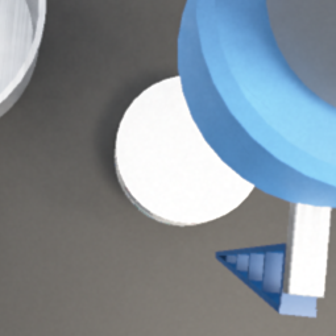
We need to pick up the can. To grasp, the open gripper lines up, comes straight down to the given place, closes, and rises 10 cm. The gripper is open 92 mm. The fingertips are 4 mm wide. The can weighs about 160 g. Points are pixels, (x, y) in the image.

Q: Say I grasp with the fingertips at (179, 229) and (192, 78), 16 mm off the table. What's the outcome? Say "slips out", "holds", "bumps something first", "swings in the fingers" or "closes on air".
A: holds
